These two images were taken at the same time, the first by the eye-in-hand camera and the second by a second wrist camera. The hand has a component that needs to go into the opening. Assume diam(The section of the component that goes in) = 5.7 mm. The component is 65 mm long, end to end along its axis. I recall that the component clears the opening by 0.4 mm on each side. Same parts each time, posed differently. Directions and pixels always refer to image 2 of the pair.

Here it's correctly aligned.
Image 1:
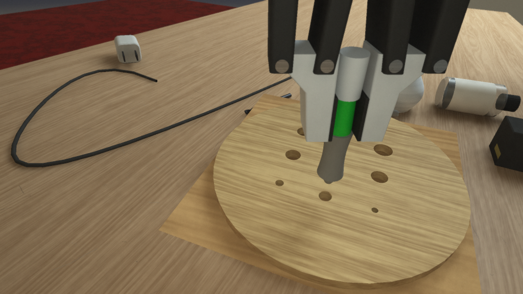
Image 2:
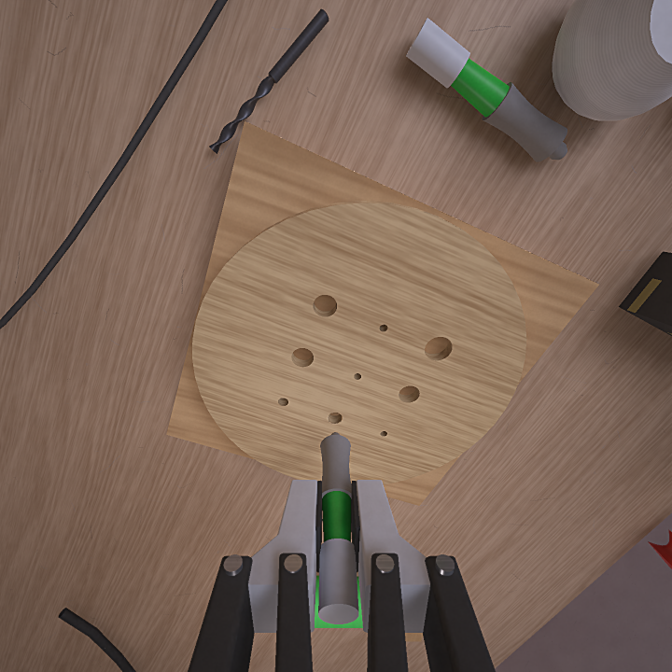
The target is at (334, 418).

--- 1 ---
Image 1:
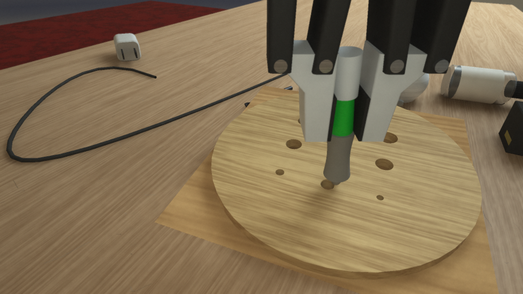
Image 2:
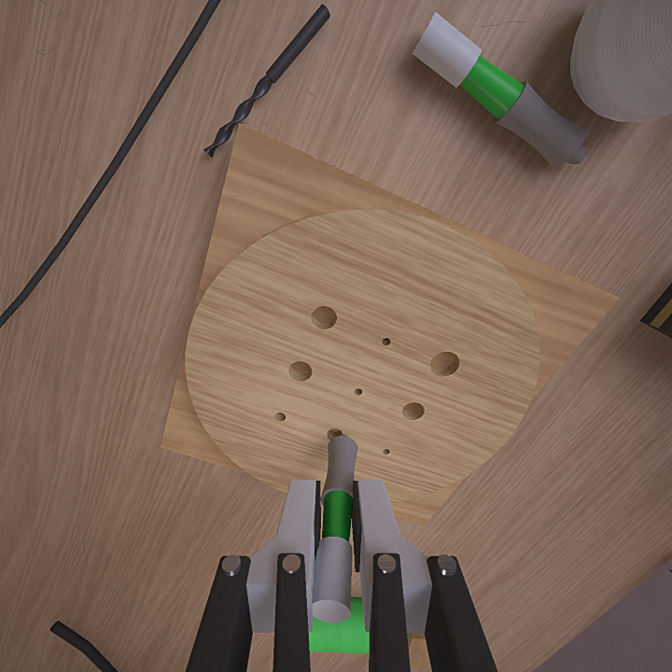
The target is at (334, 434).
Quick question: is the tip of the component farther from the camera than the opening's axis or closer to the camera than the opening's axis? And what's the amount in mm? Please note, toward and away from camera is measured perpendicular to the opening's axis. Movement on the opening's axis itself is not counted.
0 mm
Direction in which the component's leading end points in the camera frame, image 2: [0.09, -0.45, 0.89]

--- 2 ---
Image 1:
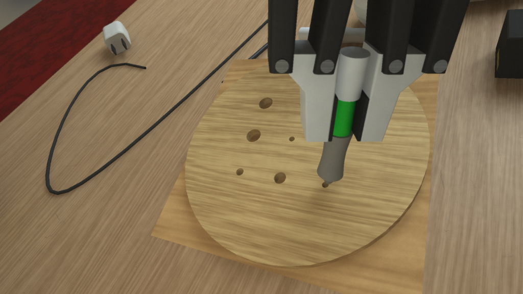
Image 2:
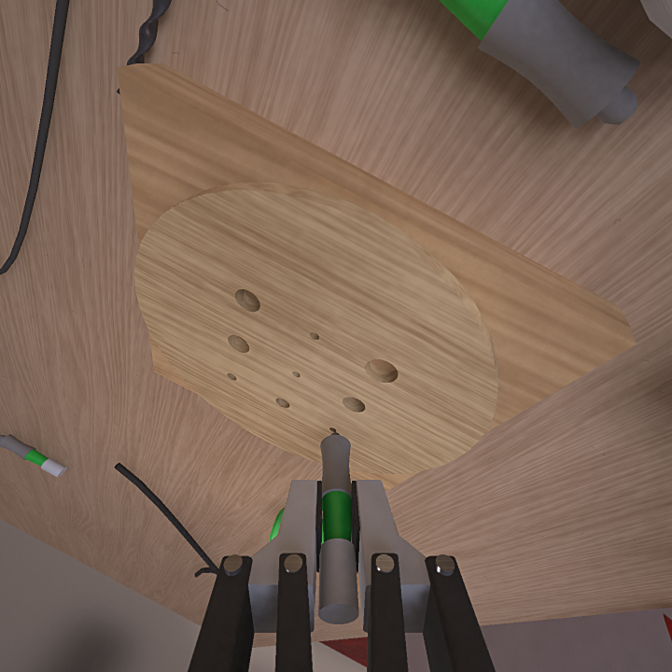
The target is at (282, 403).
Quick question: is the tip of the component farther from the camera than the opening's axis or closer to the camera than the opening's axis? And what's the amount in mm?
1 mm farther
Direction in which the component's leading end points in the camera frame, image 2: [0.00, -0.48, 0.88]

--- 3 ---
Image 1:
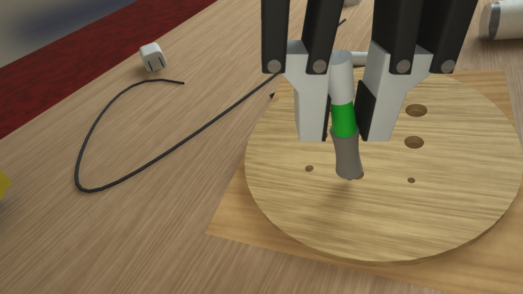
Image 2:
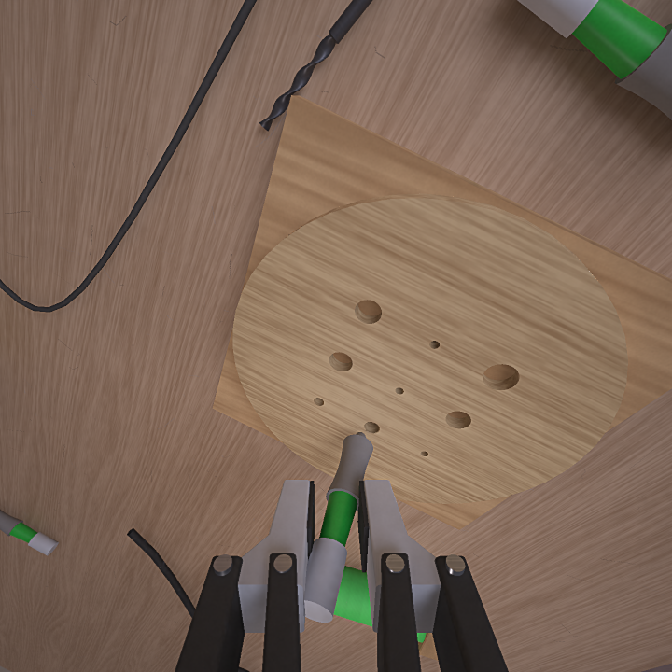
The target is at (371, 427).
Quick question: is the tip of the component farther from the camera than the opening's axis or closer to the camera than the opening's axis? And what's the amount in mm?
4 mm farther
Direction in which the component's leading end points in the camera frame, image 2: [0.27, -0.49, 0.83]
